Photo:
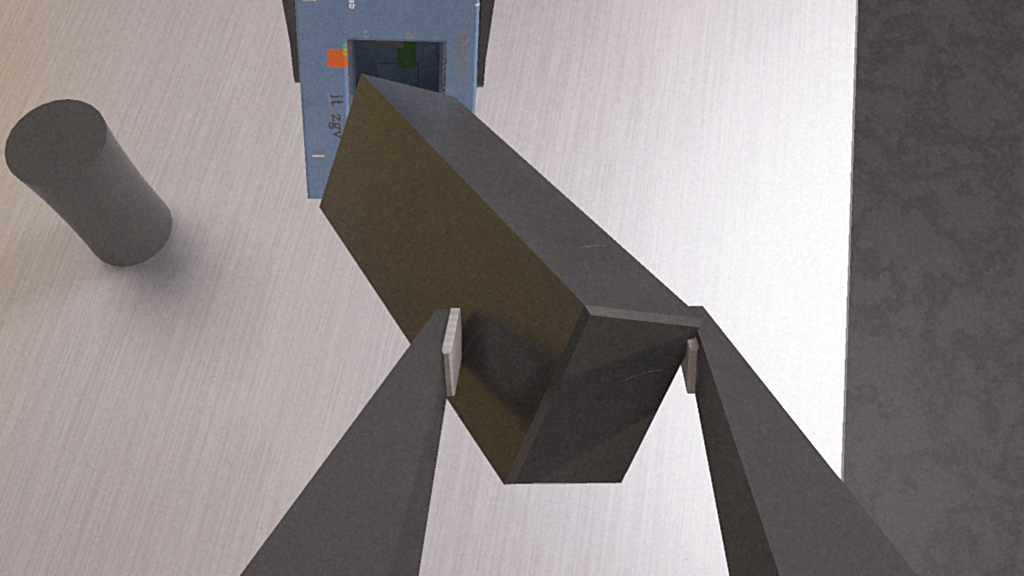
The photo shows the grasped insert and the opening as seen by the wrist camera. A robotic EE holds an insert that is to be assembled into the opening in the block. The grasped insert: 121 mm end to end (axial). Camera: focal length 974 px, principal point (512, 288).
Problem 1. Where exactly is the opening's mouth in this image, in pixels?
(395, 103)
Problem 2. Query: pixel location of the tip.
(385, 150)
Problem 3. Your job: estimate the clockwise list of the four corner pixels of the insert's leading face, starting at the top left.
(362, 77), (447, 98), (406, 215), (323, 201)
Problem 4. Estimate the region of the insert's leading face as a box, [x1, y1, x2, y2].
[323, 77, 447, 215]
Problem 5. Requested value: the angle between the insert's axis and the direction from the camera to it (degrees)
31°
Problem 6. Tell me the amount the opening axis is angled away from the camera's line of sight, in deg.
23°
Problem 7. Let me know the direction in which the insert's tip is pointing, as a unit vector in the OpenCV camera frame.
[-0.44, -0.50, 0.75]
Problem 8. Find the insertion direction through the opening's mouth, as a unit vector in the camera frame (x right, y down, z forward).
[-0.08, -0.56, 0.83]
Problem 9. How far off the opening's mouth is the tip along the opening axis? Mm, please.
37 mm
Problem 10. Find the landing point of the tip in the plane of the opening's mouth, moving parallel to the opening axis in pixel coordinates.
(388, 98)
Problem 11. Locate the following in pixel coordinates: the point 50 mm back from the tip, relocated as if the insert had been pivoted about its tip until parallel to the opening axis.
(380, 242)
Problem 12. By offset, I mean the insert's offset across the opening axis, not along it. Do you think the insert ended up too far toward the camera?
Yes
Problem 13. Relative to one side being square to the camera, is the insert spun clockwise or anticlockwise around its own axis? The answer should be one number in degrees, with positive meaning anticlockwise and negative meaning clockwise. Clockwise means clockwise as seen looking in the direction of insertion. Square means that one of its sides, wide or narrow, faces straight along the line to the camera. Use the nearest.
34
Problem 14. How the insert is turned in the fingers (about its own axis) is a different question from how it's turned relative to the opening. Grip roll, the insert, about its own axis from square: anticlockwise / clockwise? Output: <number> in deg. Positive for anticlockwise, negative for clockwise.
-26
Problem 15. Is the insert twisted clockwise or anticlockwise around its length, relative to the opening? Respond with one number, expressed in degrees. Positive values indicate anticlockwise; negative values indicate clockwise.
-20
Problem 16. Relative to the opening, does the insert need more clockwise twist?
No.
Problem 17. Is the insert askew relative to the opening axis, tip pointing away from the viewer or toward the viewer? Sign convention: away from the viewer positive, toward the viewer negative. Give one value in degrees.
3
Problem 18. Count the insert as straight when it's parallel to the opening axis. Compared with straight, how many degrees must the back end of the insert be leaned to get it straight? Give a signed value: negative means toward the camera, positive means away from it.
+3°
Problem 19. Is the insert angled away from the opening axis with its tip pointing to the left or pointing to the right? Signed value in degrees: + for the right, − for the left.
-21
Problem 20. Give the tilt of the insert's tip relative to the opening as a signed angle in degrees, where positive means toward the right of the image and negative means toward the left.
-21°
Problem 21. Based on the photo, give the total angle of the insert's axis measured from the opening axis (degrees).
21°
